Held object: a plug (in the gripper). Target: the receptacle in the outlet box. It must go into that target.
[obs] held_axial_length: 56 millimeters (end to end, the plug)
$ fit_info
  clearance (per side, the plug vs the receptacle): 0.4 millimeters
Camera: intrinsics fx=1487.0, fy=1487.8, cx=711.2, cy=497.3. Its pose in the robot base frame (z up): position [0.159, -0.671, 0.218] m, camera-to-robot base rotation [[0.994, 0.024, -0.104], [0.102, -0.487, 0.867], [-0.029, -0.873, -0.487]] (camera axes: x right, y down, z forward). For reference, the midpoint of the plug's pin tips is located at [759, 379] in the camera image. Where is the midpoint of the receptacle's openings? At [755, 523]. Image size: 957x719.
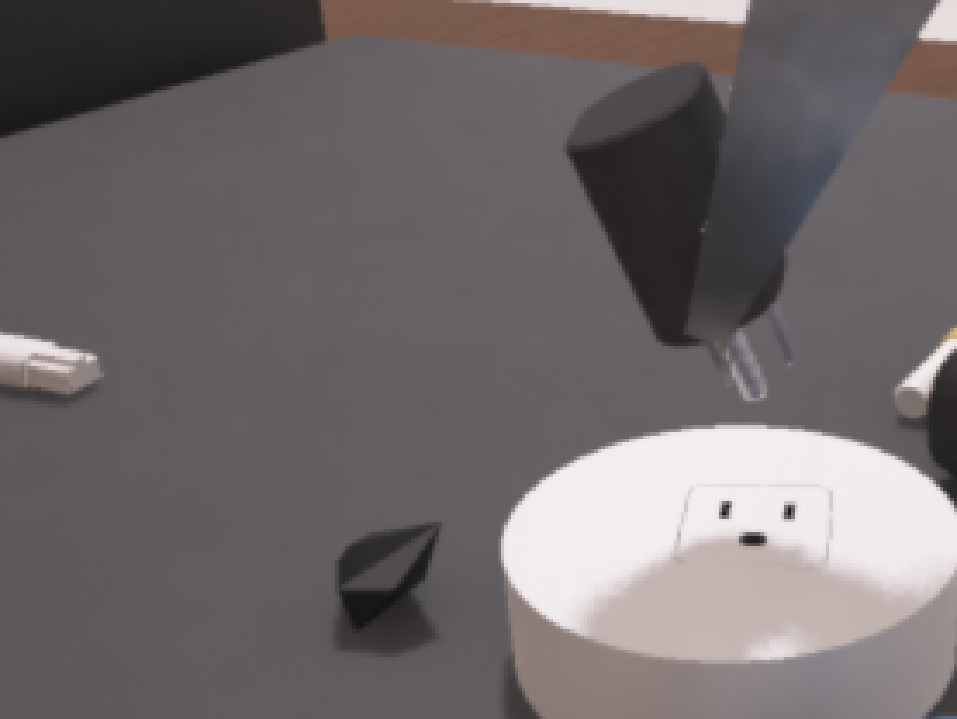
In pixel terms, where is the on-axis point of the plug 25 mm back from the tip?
[706, 261]
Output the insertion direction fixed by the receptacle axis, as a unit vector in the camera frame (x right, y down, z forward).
[0.03, 0.87, 0.49]
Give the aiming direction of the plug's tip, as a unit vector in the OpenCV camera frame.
[0.39, 0.80, 0.45]
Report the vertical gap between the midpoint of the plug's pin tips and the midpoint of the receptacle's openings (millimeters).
31.1
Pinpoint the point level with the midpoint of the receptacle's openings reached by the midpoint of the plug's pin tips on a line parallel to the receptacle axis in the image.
[761, 525]
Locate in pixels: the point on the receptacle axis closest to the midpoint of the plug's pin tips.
[752, 378]
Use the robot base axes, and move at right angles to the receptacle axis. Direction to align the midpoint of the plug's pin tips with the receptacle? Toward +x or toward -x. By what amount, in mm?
1.3 mm -x
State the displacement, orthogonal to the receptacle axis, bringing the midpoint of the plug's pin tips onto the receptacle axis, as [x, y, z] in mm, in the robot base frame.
[-1.3, 0.6, 0.0]
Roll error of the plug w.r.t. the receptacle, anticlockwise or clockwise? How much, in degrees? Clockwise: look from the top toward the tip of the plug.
1 degree clockwise
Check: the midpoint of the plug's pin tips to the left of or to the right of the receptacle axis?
Right
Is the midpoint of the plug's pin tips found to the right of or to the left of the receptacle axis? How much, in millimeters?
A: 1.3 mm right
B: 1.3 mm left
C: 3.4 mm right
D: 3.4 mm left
A
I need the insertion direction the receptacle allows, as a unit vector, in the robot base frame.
[0.00, 0.00, -1.00]
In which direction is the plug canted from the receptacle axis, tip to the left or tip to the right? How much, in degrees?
22 degrees right
